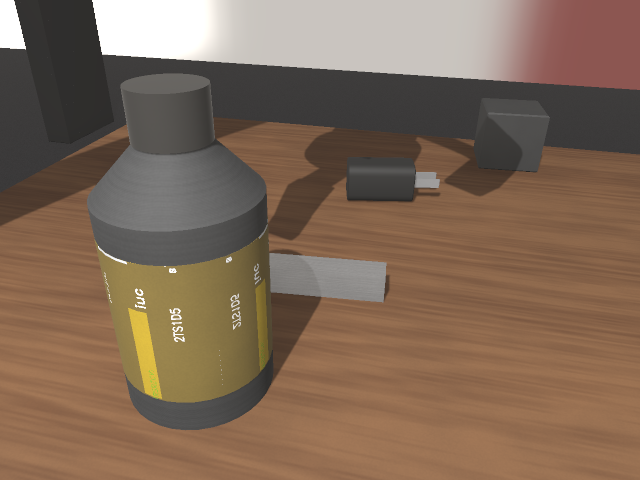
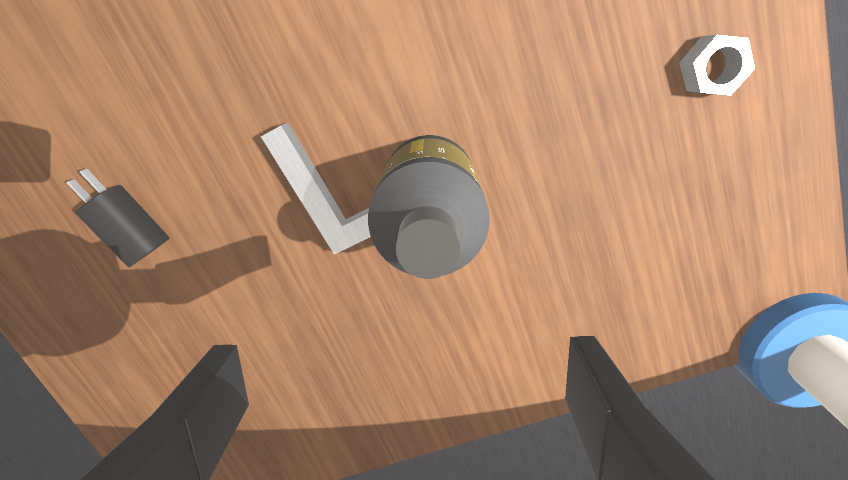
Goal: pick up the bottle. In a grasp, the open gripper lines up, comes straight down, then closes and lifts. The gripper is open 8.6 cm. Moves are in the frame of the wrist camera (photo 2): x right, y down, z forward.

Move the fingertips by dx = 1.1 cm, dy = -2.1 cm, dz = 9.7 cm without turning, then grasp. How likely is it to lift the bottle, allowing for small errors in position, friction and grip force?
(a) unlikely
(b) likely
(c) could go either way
c

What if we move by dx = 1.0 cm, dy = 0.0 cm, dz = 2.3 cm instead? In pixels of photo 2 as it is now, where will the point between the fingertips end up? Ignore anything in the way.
[437, 351]

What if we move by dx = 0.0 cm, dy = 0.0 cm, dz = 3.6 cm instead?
[408, 342]

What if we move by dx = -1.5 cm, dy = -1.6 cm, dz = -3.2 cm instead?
[322, 335]

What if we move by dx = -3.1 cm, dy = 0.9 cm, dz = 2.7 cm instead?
[311, 375]
